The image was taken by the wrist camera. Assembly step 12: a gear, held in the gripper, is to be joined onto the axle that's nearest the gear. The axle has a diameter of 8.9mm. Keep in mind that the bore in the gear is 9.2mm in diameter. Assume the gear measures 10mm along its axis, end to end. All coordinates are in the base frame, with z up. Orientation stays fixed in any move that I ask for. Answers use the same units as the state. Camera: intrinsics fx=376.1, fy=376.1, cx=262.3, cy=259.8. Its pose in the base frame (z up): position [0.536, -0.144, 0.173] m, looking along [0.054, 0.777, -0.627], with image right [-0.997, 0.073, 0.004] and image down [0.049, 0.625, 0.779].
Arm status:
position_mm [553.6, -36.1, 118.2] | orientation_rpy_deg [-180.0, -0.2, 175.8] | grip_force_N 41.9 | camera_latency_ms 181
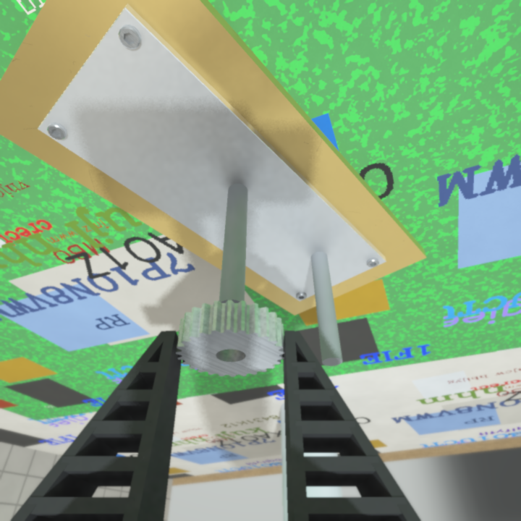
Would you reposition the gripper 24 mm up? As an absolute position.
[553.6, -36.1, 142.2]
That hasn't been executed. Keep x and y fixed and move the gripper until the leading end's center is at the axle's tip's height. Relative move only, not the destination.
[0.0, 0.0, -10.0]
